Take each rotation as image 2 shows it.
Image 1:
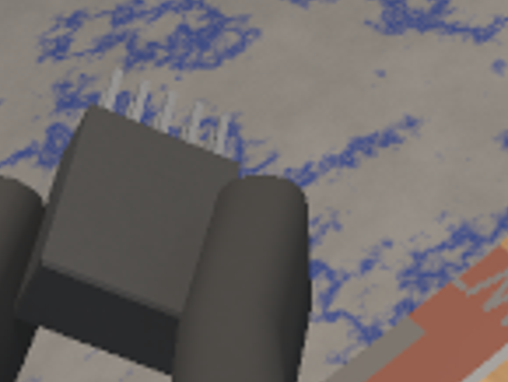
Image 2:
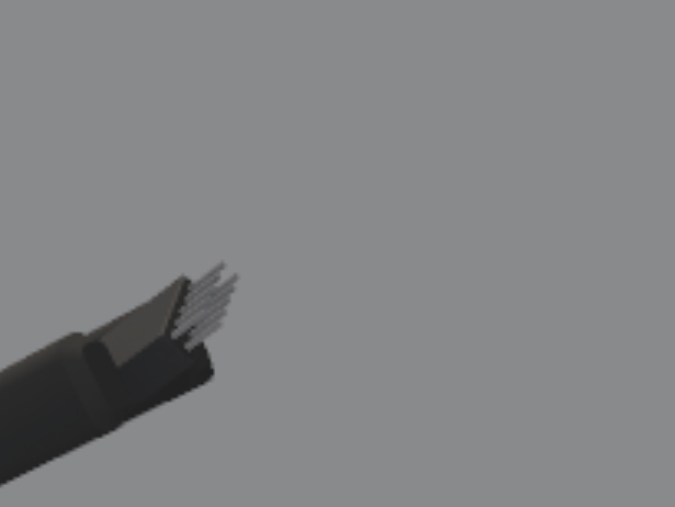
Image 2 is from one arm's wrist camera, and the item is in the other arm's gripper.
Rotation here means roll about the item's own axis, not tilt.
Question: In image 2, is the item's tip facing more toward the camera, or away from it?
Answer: toward
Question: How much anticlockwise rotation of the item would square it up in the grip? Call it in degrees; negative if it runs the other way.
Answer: -29
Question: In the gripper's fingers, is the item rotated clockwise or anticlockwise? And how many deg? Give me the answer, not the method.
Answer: anticlockwise, 29 degrees
